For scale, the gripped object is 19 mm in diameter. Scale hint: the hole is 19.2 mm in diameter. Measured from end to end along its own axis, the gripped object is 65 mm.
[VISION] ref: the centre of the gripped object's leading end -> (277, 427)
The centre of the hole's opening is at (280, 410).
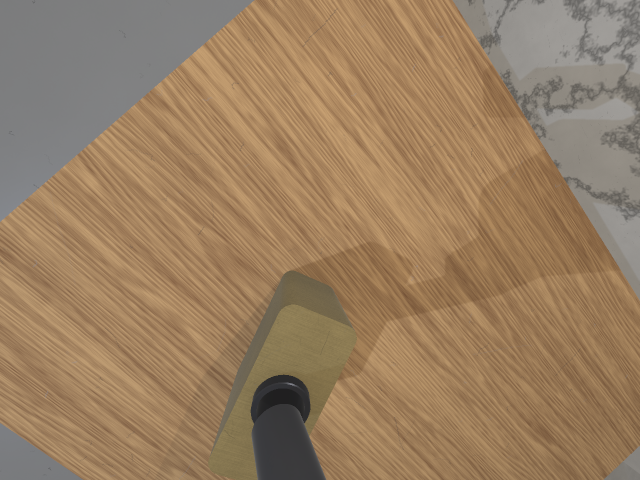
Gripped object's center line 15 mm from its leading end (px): (287, 463)
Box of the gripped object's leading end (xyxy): [251, 403, 301, 451]
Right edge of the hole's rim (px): (304, 409)
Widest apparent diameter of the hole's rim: 49 px
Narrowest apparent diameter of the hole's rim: 42 px
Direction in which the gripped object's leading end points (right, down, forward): [-0.38, -0.12, 0.92]
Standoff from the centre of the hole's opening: 0.7 cm
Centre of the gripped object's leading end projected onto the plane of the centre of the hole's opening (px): (278, 414)
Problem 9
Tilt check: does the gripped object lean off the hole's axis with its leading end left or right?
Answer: Left
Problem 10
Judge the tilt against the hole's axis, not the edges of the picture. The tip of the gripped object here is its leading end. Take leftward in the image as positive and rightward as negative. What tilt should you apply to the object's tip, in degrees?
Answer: -14.5°
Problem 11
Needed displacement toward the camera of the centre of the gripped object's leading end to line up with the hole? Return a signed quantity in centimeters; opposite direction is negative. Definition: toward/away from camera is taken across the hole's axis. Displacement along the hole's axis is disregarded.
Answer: 0.2
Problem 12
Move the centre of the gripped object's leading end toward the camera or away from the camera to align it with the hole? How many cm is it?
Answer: Toward, 0.2 cm
